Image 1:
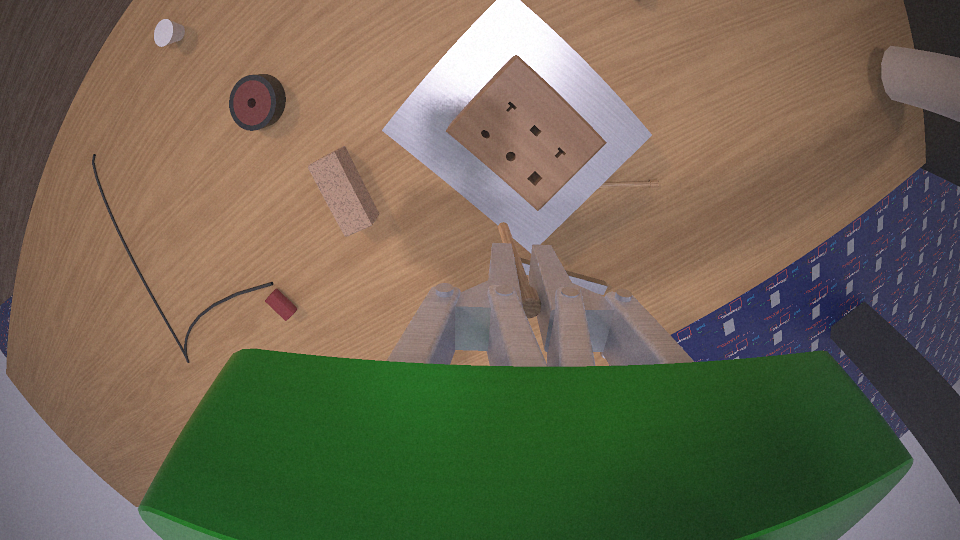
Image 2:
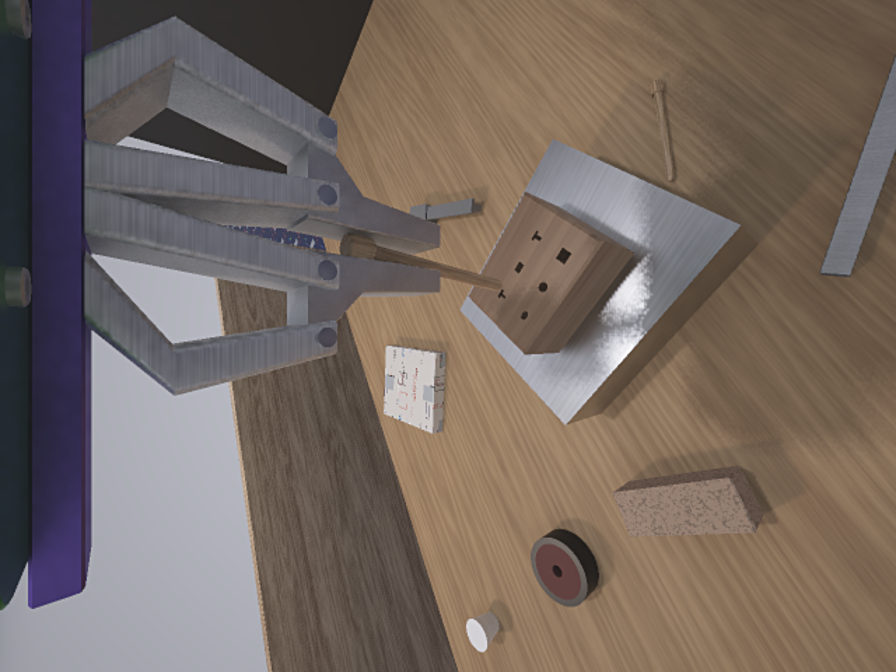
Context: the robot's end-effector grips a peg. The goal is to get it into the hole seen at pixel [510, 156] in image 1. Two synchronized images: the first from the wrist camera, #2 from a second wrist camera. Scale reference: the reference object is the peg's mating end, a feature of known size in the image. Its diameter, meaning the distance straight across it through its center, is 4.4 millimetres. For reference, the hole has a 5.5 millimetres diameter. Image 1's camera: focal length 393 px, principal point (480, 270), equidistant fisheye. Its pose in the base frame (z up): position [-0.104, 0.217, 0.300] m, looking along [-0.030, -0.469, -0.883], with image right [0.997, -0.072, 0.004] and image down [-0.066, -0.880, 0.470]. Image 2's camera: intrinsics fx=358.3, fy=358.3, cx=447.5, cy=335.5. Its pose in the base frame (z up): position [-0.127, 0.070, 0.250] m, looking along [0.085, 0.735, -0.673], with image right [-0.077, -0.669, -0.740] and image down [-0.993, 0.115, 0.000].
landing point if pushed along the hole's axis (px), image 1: (496, 187)

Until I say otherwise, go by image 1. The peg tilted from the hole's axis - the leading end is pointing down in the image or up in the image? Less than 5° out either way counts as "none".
none

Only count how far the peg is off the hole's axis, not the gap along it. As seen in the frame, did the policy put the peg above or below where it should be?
Below
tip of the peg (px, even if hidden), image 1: (502, 224)
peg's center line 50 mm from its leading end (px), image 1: (522, 284)
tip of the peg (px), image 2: (501, 286)
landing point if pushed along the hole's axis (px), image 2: (576, 297)

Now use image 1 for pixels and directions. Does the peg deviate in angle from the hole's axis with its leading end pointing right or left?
left
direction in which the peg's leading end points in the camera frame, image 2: [0.73, 0.07, 0.68]
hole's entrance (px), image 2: (543, 287)
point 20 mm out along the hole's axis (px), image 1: (513, 164)
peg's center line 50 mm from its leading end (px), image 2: (391, 257)

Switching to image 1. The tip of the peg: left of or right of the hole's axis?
left

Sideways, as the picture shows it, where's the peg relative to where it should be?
Too far left
